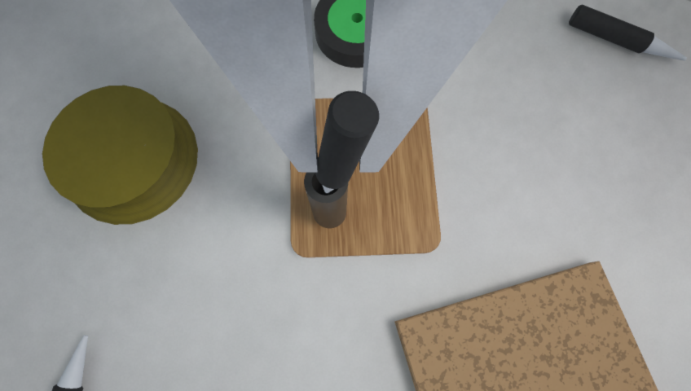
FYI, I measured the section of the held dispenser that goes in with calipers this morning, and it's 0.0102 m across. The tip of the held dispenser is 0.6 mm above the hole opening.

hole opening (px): (326, 181)
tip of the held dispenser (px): (326, 190)
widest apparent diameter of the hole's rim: 29 px
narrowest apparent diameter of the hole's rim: 27 px
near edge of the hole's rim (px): (327, 195)
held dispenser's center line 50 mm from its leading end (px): (344, 142)
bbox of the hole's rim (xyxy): [311, 167, 340, 195]
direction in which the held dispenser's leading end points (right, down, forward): [-0.12, 0.27, 0.95]
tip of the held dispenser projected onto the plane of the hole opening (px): (327, 191)
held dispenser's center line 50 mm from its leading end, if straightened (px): (321, 142)

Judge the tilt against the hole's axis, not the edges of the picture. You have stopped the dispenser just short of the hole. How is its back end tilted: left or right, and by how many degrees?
Right, 7°

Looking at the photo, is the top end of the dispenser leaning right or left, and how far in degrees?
Right, 7°

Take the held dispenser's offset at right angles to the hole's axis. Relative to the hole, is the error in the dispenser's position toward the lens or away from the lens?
Toward the lens

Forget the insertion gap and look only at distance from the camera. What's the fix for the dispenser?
Move it away from the camera.
